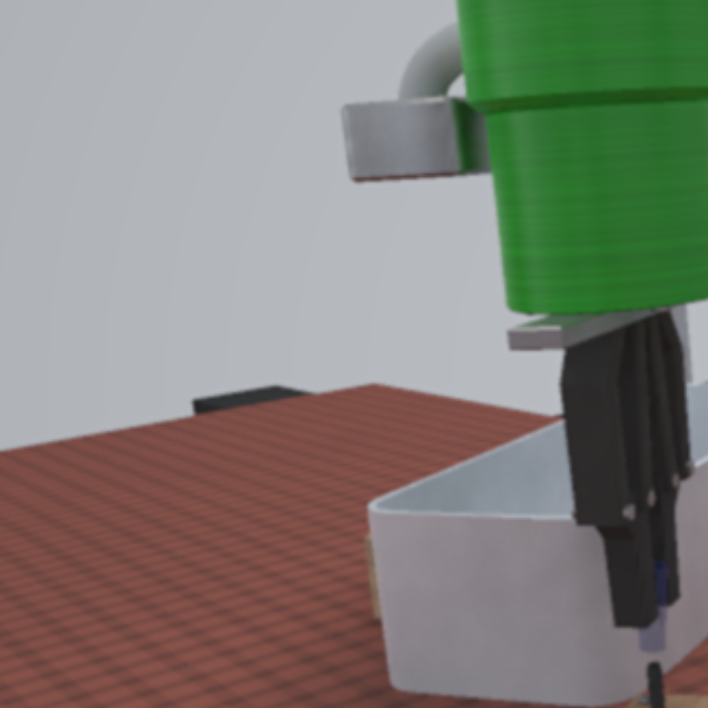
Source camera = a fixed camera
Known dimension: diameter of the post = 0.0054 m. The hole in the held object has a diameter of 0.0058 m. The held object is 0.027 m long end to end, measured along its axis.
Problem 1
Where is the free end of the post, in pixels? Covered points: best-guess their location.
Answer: [653, 664]
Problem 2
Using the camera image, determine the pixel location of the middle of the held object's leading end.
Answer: [652, 647]
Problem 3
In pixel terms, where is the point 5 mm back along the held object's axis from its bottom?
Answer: [652, 632]
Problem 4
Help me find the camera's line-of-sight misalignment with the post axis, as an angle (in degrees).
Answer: 69°
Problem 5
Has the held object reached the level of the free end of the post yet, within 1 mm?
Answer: No
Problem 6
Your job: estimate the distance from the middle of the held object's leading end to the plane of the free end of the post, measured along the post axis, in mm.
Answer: 5.4 mm
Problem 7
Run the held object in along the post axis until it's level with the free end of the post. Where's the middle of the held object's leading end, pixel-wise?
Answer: [653, 664]
